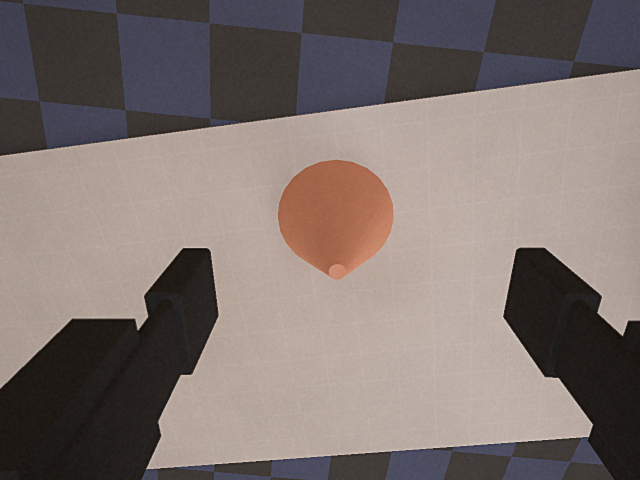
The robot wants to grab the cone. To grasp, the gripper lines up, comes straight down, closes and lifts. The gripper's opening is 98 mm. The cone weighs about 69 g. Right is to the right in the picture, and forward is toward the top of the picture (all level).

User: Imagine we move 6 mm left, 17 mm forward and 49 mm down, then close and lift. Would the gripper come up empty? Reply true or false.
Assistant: true

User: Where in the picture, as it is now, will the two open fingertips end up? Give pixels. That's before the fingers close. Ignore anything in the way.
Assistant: (226, 194) and (454, 193)

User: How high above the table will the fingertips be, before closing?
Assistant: 42 mm

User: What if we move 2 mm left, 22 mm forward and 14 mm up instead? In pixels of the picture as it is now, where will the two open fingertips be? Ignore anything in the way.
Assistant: (187, 241) and (536, 241)

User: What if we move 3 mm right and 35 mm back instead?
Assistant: (231, 367) and (498, 369)

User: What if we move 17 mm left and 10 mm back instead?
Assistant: (168, 309) and (452, 310)

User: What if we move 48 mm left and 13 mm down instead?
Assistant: (96, 264) and (361, 265)

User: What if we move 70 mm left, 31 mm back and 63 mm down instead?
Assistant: (119, 275) and (308, 275)

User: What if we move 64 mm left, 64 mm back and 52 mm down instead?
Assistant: (132, 341) and (320, 342)

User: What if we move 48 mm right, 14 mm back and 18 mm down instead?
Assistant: (352, 293) and (609, 293)
